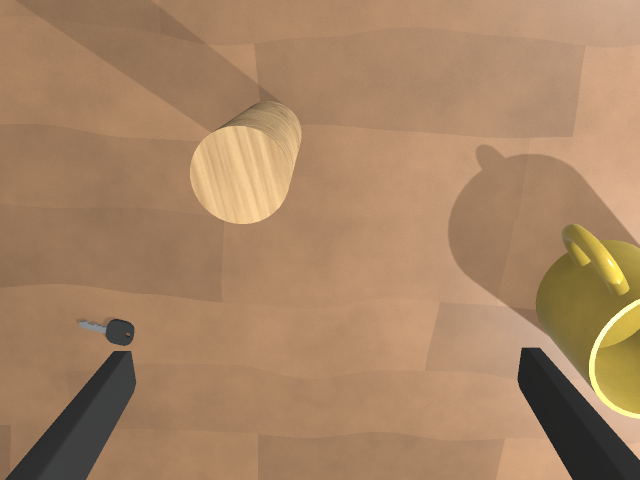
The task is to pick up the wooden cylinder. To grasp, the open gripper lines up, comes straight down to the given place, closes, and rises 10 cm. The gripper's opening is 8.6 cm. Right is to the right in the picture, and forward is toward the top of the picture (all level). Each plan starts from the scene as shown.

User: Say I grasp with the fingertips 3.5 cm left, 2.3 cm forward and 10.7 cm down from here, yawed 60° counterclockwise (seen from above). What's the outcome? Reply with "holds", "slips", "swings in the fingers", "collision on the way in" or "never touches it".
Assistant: holds

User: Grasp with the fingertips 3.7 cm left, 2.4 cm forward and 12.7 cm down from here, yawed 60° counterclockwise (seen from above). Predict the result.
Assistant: It's held firmly, and lifts cleanly.

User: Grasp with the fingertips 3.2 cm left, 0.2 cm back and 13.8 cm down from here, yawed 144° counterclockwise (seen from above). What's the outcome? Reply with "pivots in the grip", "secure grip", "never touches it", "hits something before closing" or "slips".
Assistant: slips
